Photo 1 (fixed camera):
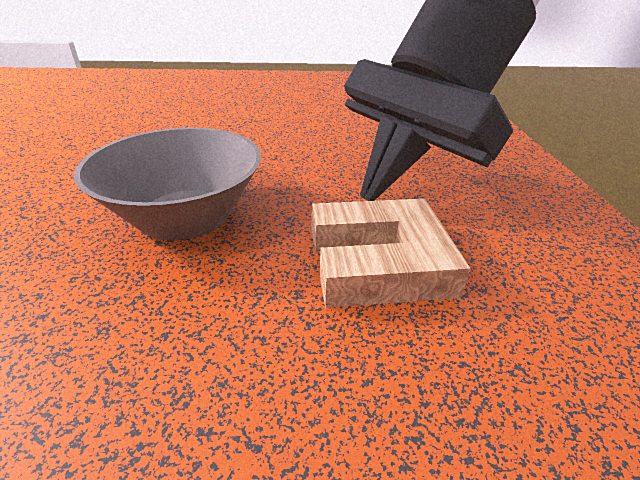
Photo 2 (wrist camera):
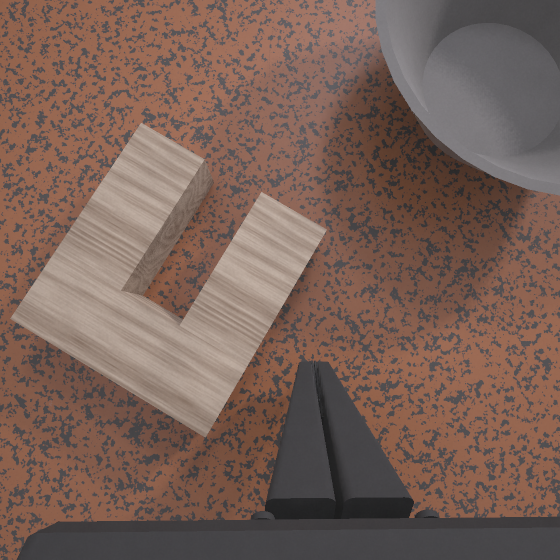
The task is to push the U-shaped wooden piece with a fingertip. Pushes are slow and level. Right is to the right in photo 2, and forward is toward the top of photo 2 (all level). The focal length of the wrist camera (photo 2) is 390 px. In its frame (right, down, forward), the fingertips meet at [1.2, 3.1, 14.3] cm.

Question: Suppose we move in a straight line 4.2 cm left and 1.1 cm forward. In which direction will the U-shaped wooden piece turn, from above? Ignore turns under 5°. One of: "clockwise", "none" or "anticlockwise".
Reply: clockwise

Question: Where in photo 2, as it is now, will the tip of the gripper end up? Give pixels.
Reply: [198, 335]

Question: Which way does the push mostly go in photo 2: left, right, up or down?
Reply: left

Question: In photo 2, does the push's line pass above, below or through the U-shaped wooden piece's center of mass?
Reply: Below it
